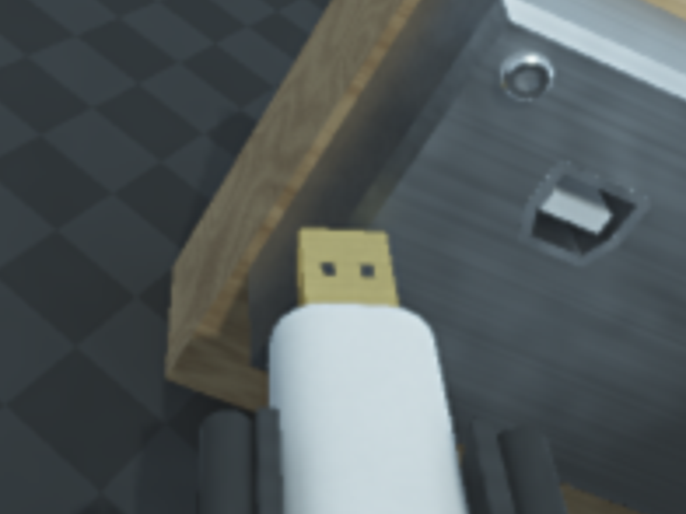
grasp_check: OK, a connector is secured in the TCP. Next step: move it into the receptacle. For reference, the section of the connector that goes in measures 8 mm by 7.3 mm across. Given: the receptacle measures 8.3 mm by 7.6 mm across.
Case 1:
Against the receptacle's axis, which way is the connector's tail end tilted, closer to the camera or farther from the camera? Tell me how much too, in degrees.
1 degree farther
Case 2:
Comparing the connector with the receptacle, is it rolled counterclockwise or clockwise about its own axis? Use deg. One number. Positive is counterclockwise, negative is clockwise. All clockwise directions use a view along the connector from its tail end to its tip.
23
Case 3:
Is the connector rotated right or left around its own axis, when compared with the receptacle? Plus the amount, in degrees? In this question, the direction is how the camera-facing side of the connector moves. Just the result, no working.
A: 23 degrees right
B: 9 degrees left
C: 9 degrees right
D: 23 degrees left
D
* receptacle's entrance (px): (578, 218)
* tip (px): (339, 258)
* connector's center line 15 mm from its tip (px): (352, 376)
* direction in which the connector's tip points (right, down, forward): [0.03, -0.49, 0.87]
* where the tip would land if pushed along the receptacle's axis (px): (336, 239)
